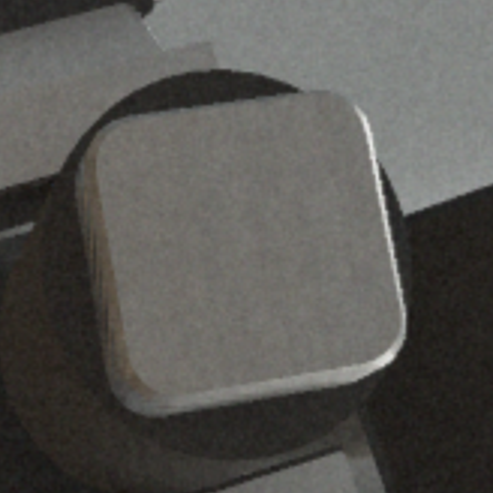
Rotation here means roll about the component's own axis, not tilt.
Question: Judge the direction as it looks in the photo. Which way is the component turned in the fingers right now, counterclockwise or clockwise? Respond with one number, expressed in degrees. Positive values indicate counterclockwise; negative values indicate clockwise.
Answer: -8
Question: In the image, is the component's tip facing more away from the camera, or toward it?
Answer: toward
